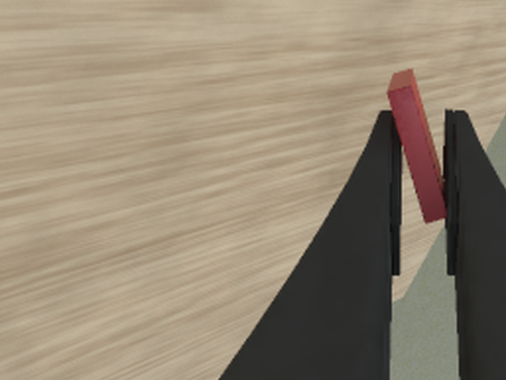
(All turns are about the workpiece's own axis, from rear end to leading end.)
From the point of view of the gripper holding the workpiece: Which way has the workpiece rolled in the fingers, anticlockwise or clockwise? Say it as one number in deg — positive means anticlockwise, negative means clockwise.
16
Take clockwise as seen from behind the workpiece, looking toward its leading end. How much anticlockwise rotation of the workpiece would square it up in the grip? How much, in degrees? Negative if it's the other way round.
-16
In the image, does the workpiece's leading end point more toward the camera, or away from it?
away
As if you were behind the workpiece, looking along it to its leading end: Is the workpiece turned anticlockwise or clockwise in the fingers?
anticlockwise
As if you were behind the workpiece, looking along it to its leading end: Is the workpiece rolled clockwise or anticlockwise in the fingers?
anticlockwise
